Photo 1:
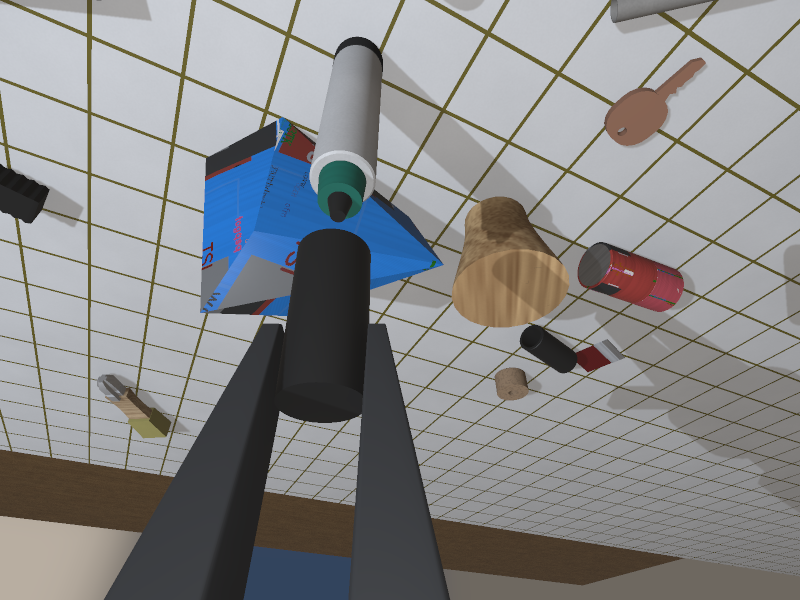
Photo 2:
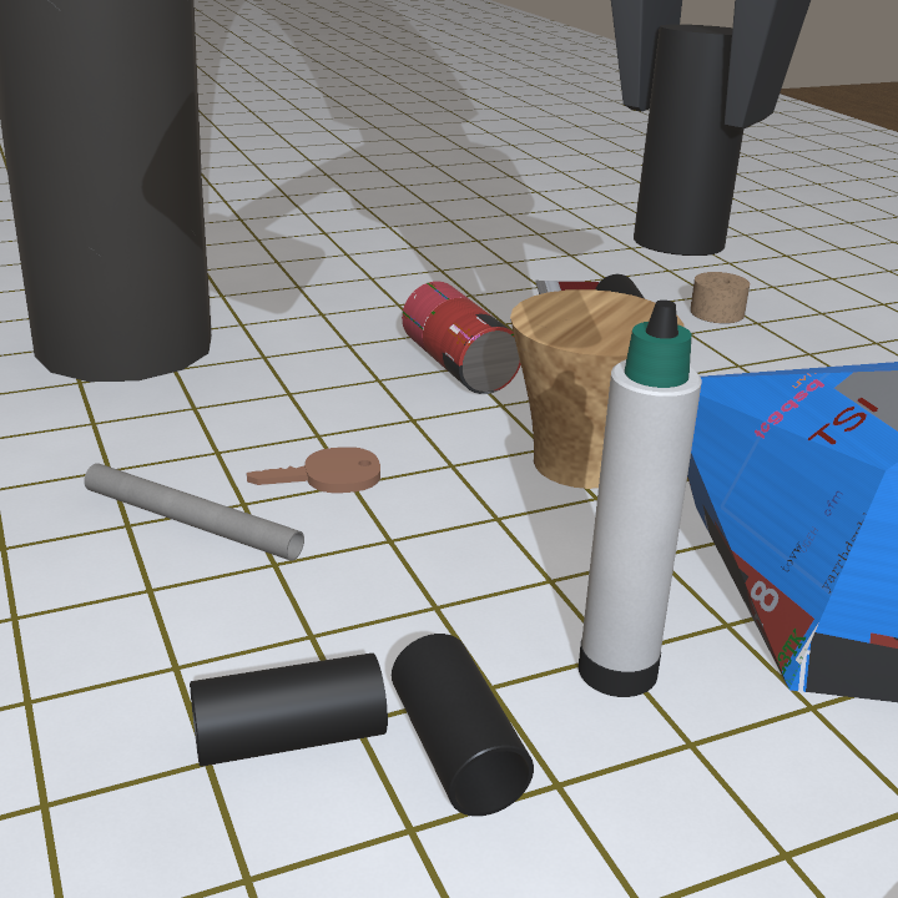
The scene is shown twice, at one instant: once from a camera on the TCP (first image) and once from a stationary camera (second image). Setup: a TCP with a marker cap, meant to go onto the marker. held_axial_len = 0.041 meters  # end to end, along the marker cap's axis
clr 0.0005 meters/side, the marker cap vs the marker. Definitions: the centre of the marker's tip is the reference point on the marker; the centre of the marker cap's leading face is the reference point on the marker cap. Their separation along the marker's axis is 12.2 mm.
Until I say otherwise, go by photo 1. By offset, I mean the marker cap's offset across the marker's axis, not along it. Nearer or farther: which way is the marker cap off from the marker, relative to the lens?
Farther

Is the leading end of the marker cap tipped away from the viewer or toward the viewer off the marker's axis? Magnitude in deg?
toward, 3°

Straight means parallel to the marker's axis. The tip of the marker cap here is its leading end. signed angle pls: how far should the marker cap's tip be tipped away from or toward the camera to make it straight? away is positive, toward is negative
+3°

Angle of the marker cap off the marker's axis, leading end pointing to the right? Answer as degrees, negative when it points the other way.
-2

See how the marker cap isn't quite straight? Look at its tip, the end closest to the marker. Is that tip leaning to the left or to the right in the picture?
Left
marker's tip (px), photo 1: (337, 216)
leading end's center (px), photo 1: (334, 254)
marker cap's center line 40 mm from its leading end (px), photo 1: (321, 401)
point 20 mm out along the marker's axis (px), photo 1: (330, 270)
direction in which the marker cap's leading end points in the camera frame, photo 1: [-0.02, -0.79, 0.61]
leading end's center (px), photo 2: (678, 243)
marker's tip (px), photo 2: (665, 303)
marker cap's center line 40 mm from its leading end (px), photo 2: (708, 32)
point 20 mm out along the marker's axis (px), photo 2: (678, 207)
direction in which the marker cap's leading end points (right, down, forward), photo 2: [-0.05, 0.90, 0.43]
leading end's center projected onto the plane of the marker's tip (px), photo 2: (671, 300)
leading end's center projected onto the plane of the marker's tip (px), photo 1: (338, 222)

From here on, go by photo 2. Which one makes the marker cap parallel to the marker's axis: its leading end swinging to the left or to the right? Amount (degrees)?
right, 1°

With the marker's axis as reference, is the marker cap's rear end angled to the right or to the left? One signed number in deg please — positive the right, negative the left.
+1
